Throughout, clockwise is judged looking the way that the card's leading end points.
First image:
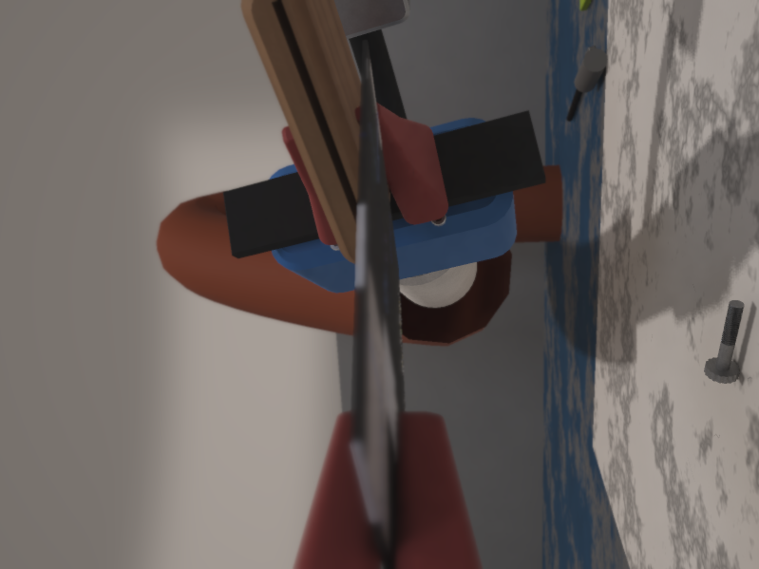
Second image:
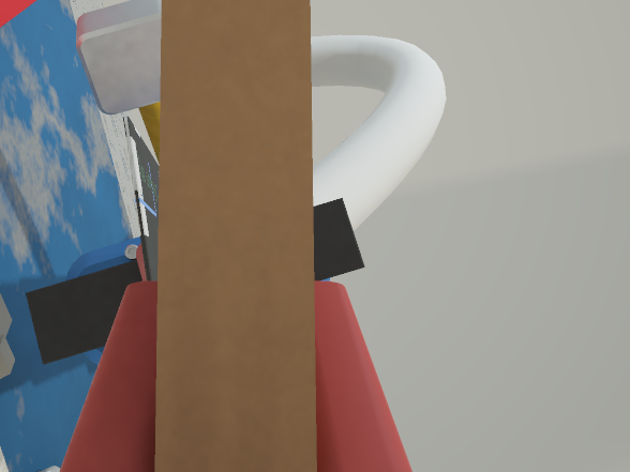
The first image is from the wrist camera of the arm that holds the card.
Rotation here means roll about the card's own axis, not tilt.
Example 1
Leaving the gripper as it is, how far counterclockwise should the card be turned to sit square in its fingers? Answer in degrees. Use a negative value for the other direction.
-7

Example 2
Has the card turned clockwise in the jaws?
no
